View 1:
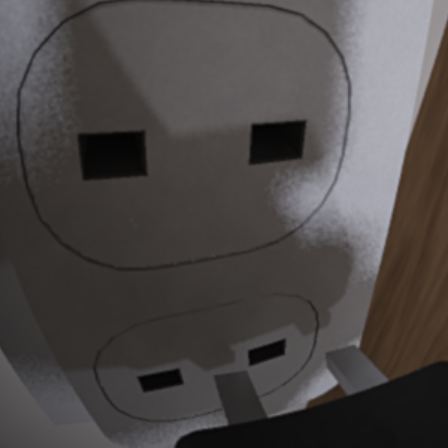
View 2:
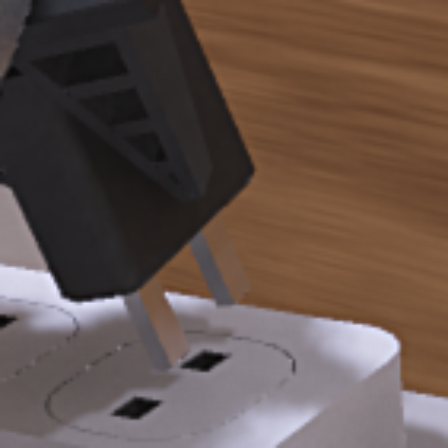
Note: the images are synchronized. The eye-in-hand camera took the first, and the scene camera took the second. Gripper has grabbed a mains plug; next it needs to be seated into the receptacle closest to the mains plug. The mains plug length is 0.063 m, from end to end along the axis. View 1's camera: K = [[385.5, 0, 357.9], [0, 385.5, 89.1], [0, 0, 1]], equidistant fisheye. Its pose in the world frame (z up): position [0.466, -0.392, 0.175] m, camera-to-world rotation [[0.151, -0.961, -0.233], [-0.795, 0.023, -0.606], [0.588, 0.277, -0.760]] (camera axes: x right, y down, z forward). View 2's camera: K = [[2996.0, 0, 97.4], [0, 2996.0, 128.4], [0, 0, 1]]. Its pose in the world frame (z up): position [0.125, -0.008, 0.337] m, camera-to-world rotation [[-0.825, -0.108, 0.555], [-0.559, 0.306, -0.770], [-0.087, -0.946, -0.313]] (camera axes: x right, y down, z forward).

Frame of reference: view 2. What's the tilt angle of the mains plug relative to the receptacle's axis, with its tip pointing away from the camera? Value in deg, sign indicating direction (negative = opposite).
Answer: -1.5

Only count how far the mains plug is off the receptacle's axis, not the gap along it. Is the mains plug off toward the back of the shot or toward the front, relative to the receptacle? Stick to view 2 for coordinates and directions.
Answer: Toward the back

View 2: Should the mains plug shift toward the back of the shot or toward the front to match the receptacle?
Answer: Toward the front

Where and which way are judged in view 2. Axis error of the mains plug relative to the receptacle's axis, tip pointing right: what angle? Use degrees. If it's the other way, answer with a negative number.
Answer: 18.6
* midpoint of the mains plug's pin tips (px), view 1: [287, 367]
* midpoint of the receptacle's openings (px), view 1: [215, 367]
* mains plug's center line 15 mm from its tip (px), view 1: [318, 418]
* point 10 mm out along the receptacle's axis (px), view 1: [237, 408]
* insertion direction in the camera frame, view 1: [-0.59, -0.28, 0.76]
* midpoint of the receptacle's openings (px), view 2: [171, 384]
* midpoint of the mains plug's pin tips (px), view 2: [205, 329]
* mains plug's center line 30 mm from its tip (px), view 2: [137, 181]
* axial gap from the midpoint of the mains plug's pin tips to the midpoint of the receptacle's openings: 5.3 mm
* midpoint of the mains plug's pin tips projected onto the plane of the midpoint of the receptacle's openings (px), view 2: [207, 357]
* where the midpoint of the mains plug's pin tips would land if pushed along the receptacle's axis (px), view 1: [274, 349]

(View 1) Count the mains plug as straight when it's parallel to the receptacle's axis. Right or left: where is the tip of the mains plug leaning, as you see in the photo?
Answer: right
